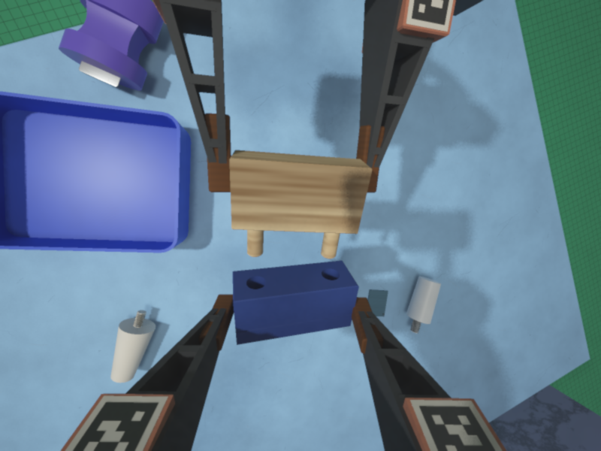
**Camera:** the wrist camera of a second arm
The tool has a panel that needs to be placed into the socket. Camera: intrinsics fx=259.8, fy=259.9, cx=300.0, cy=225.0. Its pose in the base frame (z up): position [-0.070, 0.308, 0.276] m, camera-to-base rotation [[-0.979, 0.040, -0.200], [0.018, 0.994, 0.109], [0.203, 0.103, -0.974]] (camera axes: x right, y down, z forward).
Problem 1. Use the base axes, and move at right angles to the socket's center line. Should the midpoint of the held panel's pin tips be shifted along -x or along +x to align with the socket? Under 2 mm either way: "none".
none
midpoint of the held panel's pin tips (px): [292, 254]
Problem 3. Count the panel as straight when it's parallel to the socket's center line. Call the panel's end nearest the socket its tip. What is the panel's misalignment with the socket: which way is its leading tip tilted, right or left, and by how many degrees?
Left, 2.0 degrees
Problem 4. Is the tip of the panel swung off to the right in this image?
No.
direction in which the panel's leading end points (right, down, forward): [-0.09, 0.88, 0.46]
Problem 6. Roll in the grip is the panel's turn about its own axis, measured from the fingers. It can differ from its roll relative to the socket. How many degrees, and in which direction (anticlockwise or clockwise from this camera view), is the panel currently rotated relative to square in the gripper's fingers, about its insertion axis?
8.4°, clockwise
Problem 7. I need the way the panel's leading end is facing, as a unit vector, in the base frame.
[0.04, 0.92, -0.38]
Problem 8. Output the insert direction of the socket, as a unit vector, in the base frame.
[0.00, 0.92, -0.38]
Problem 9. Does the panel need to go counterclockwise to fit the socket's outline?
Yes
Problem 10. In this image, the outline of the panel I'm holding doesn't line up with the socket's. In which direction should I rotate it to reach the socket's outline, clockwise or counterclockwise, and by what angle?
Counterclockwise, 8.4°.
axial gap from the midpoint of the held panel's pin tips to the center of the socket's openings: 0.62 cm
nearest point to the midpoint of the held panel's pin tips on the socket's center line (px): [295, 265]
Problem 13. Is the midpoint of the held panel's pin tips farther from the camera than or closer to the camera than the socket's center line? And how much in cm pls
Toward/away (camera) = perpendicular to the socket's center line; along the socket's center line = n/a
farther, 0.79 cm
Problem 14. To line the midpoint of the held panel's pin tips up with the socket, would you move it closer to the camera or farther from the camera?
closer
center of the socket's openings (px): [294, 278]
